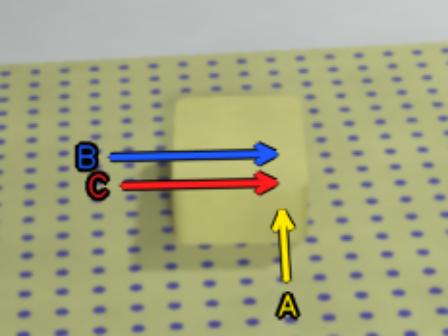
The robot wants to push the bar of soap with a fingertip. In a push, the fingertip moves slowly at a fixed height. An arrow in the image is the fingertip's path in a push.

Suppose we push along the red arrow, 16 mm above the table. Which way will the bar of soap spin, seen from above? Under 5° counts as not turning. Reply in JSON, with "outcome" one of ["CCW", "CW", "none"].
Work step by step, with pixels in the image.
The push goes from [124, 185] to [273, 182].
In the image, it goes mostly right.
The center of mass is at [239, 167]. Projected to the push's height, it's at [239, 159].
The push's line passes below the center of mass.
Pushing right, below the center of mass, turns it counterclockwise.
Answer: {"outcome": "CCW"}
